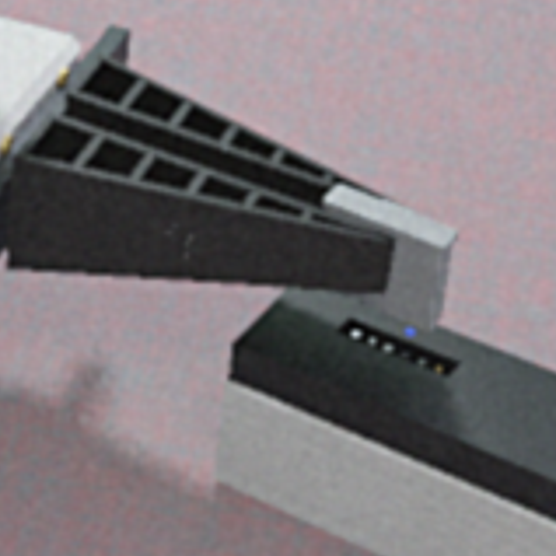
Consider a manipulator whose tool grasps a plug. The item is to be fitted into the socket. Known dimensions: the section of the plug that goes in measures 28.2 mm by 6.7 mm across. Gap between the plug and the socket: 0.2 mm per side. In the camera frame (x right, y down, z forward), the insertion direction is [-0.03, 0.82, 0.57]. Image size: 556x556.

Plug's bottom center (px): (380, 301)
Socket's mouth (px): (397, 346)
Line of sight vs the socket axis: 53 degrees
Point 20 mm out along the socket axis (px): (409, 276)
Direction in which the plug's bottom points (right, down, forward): [0.00, 0.81, 0.59]
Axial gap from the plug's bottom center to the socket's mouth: 10 mm
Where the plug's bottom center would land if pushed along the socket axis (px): (374, 337)

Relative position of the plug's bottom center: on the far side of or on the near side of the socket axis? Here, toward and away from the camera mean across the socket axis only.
Far side

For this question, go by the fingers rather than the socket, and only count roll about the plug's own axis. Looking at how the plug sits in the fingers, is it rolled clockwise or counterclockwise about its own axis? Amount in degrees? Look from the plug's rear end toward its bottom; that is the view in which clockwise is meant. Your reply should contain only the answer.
14 degrees clockwise
